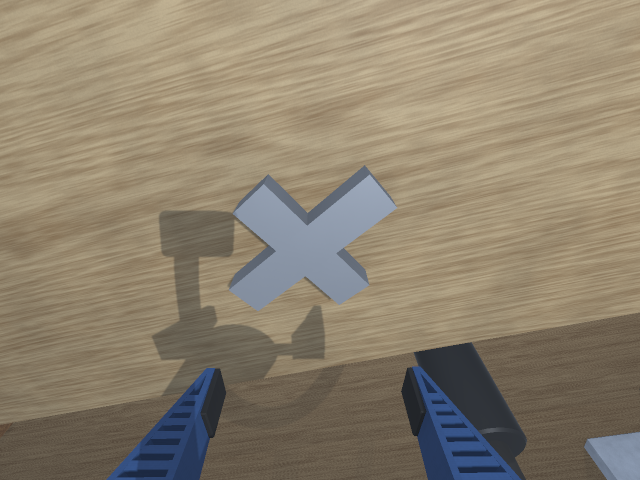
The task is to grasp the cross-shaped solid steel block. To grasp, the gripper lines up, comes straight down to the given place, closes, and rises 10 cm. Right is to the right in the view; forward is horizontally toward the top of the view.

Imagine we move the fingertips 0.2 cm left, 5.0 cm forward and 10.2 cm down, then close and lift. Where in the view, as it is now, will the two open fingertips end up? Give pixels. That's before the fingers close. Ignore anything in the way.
[250, 181] and [369, 182]

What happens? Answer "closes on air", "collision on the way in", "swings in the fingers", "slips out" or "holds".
collision on the way in

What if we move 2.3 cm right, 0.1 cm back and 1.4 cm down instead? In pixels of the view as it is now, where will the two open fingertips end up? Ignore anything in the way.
[282, 352] and [444, 351]

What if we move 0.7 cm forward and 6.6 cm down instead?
[251, 271] and [376, 271]

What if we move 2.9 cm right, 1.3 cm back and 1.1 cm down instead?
[296, 375] and [454, 373]

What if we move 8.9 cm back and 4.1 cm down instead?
[261, 405] and [369, 404]
